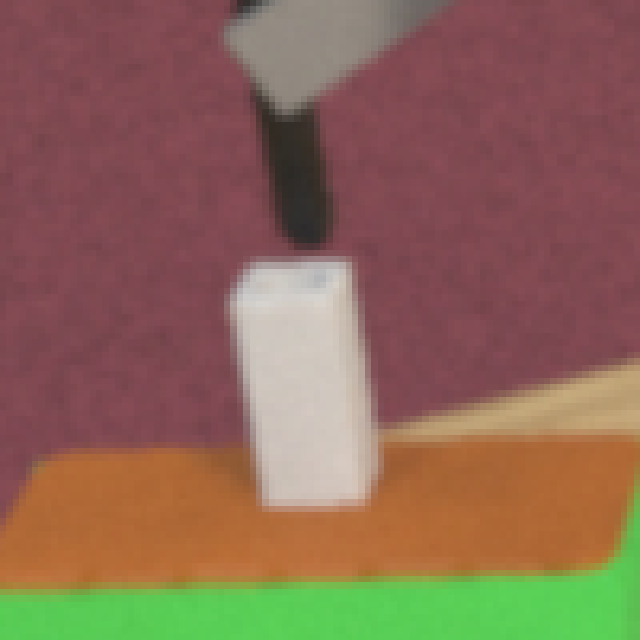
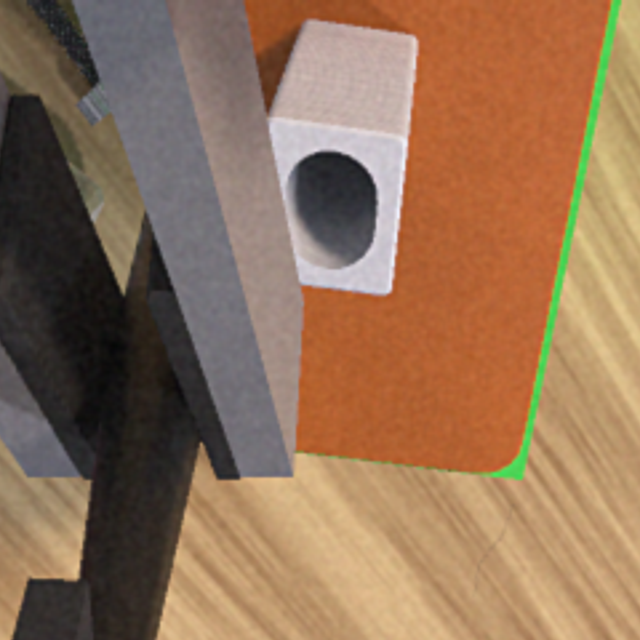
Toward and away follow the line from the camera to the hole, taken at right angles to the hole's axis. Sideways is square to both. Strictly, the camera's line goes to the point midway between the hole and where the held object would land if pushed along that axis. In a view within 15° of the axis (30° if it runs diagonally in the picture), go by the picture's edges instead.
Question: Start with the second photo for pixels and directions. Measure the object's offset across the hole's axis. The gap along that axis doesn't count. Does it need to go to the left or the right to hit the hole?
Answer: right
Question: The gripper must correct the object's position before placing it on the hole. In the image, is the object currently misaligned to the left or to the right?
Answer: To the left
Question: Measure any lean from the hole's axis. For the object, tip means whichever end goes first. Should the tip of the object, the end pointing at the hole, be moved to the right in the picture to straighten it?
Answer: Yes
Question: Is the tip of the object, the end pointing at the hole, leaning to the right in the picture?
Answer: No
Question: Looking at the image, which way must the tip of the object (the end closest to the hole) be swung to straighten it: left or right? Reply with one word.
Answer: right
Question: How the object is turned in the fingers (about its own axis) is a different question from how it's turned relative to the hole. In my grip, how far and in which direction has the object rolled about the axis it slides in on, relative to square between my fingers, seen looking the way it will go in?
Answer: 8° clockwise
